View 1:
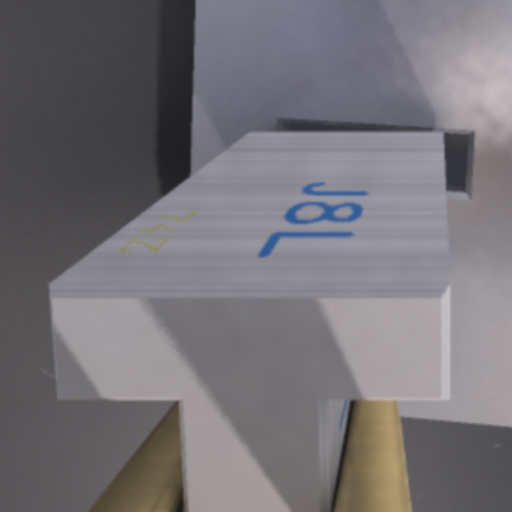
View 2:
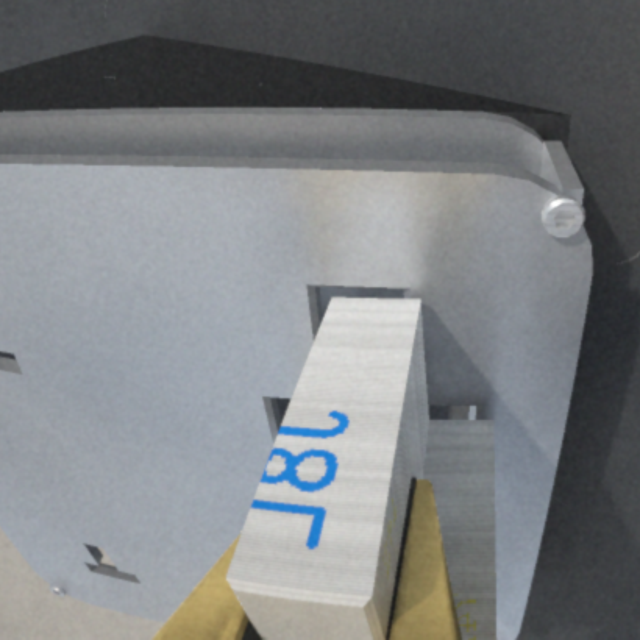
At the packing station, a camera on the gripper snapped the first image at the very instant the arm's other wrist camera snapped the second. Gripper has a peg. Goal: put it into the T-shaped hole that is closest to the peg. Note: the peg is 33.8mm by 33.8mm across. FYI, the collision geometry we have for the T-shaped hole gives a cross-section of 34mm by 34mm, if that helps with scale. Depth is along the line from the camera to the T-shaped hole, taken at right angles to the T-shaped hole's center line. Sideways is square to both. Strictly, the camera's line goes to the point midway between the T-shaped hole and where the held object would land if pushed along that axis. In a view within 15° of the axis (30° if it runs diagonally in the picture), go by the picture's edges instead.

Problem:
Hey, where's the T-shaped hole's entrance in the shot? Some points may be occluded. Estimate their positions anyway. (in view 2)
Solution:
x=364, y=379
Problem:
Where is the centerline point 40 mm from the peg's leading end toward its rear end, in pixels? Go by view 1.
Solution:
x=282, y=399
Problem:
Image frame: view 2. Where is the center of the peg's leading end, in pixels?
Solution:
x=386, y=385
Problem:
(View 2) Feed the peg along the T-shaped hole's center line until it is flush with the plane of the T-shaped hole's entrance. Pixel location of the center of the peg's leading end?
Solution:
x=387, y=380
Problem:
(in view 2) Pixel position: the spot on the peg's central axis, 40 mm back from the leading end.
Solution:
x=342, y=608
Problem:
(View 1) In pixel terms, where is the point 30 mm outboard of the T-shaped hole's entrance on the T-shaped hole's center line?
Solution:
x=325, y=320
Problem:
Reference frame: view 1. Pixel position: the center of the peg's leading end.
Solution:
x=348, y=223
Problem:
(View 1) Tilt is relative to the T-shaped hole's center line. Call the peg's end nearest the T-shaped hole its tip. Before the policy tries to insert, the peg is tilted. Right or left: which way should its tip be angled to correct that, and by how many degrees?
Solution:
Right, 4 degrees
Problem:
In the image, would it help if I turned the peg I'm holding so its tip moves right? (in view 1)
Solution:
Yes
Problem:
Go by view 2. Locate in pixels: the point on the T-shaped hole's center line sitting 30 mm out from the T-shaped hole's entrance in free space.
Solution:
x=342, y=536
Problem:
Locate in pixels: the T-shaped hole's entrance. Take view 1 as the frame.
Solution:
x=370, y=222
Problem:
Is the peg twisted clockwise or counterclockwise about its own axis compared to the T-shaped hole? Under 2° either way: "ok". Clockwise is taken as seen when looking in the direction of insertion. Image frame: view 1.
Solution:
Counterclockwise
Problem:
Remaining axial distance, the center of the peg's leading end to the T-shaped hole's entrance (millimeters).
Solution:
1.2 mm
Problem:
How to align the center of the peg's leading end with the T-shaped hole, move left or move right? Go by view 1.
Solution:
Right
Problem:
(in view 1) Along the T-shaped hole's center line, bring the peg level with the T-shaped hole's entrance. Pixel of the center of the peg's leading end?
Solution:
x=350, y=220
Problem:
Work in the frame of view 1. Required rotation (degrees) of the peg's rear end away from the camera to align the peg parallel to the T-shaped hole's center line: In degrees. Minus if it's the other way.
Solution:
-1
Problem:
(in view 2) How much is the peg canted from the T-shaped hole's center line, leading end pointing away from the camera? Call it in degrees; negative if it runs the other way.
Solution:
+2
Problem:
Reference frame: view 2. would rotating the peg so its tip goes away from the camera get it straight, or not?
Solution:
no
